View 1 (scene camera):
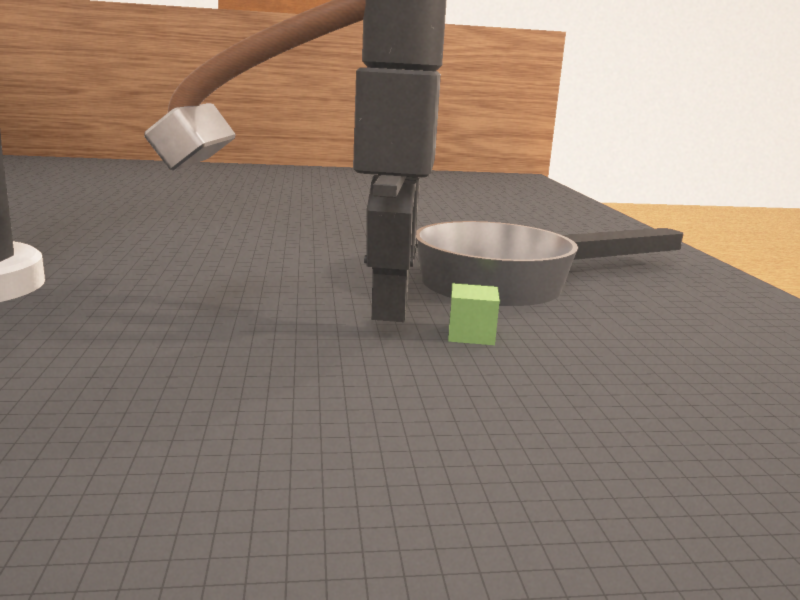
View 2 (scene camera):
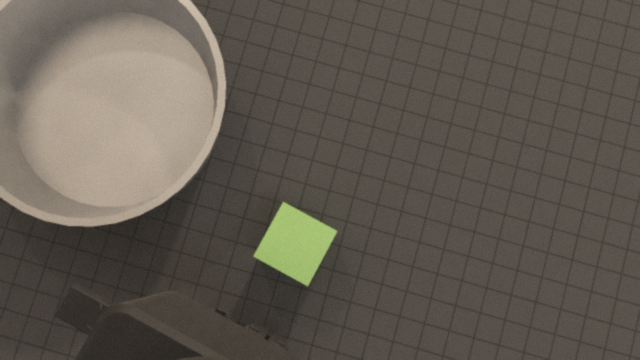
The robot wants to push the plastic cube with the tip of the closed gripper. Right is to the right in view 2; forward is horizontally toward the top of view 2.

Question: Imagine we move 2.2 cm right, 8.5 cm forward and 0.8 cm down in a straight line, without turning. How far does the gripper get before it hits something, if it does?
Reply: About 2.7 cm
